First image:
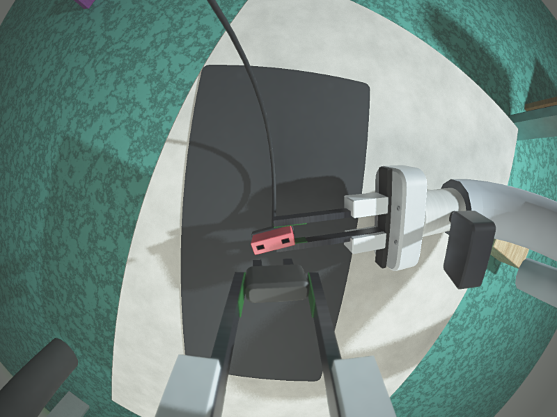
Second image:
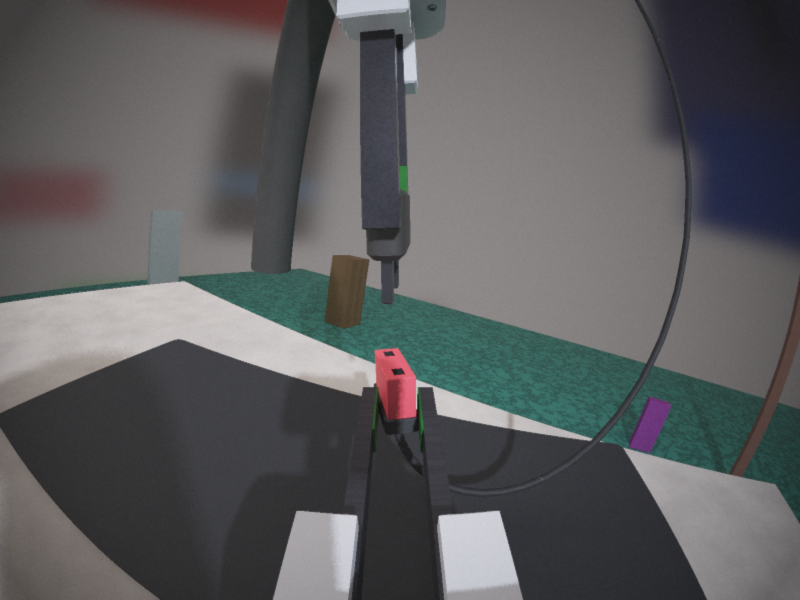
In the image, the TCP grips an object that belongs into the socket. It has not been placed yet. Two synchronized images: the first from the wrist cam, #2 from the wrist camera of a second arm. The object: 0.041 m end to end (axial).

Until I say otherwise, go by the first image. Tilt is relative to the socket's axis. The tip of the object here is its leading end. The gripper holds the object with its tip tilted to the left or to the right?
The tip is tilted to the left.
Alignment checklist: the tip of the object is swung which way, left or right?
left
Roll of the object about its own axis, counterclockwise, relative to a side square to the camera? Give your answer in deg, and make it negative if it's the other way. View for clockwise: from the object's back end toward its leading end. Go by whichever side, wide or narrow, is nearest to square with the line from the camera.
-8.9
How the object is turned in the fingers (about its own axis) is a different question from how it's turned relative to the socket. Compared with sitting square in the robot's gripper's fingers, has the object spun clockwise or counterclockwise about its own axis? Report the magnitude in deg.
Counterclockwise, 0.1°
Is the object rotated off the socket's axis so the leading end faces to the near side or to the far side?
Far side
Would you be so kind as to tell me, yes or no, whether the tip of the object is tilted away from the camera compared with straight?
Yes
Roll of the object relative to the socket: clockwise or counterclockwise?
Clockwise
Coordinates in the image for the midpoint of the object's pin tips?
[272, 261]
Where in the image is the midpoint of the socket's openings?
[272, 244]
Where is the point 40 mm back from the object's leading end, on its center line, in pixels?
[278, 293]
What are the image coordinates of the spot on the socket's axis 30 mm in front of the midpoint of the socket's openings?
[272, 261]
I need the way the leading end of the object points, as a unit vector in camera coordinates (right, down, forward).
[-0.10, -0.28, 0.95]
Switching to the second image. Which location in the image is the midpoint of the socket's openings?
[393, 362]
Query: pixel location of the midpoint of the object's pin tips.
[391, 293]
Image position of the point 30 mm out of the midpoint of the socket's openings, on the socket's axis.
[391, 292]
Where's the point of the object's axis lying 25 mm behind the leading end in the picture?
[390, 232]
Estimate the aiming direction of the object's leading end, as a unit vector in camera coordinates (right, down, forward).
[0.01, 0.95, 0.31]
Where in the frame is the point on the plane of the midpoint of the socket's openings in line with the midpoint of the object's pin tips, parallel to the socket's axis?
[393, 362]
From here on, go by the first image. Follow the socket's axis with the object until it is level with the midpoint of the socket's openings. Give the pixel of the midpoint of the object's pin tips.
[272, 244]
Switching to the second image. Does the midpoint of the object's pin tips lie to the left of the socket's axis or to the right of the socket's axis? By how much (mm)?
Right, 0.1 mm
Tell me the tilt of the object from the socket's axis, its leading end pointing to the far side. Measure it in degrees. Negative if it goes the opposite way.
6.2
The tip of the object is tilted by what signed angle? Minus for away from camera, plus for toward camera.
-6.2°
